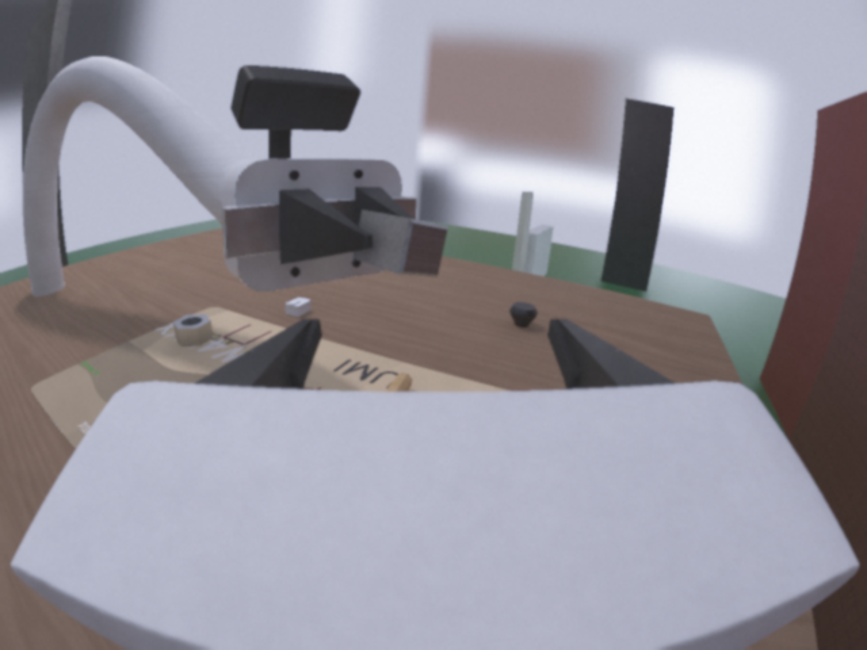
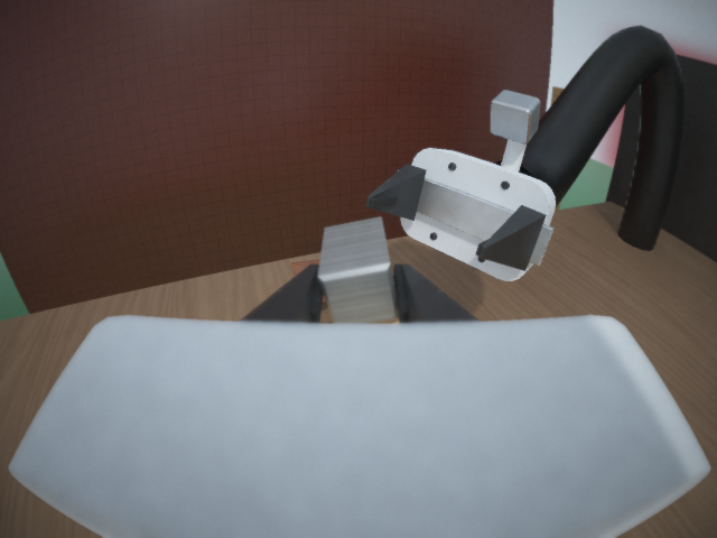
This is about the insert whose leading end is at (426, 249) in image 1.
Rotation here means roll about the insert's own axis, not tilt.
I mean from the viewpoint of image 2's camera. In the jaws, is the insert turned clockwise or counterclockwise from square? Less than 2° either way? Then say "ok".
counterclockwise
